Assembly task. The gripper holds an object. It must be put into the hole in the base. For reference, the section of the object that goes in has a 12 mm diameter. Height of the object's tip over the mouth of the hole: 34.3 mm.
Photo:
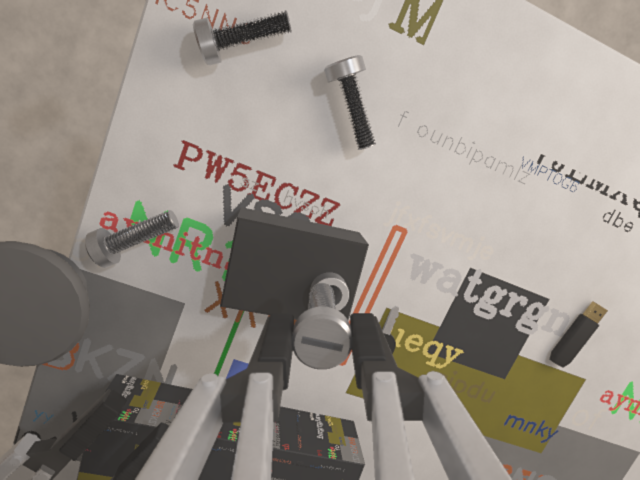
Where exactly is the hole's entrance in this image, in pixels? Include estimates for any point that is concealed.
x=330, y=295

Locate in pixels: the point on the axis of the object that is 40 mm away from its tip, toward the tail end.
x=322, y=331

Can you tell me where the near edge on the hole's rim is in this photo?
x=327, y=285

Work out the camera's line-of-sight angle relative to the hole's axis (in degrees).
23°

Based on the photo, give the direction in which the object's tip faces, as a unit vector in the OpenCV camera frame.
[-0.01, -0.25, 0.97]

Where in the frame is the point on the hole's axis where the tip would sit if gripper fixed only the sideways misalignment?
x=338, y=322

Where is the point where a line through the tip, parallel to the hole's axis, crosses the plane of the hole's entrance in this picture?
x=315, y=270

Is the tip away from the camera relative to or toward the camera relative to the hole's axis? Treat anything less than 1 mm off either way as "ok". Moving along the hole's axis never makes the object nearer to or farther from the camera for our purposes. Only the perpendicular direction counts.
Toward

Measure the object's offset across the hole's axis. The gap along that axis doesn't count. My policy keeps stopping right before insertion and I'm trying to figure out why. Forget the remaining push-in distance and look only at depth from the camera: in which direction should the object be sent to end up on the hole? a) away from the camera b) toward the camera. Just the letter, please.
a

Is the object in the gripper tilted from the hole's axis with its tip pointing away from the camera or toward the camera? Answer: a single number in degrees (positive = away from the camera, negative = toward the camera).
2

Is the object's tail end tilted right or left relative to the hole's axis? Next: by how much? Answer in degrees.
Left, 5°
